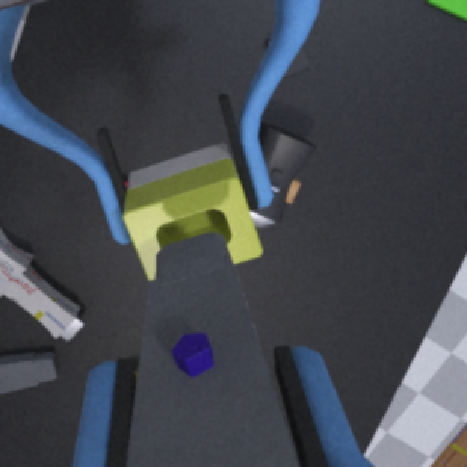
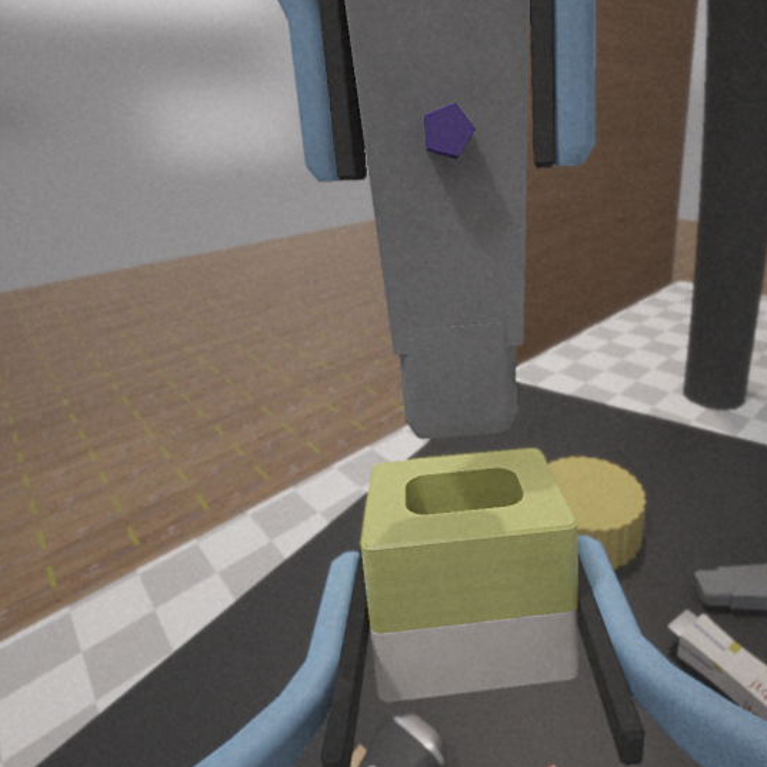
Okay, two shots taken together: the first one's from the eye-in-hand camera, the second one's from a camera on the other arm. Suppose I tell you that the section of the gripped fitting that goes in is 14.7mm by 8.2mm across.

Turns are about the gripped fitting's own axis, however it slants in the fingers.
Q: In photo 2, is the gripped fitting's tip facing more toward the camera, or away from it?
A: away

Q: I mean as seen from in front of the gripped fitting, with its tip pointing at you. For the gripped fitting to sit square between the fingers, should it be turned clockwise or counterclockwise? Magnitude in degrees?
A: counterclockwise, 14°

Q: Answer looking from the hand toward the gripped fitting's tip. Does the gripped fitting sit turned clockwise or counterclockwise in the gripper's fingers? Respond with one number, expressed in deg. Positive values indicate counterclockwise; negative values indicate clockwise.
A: 14
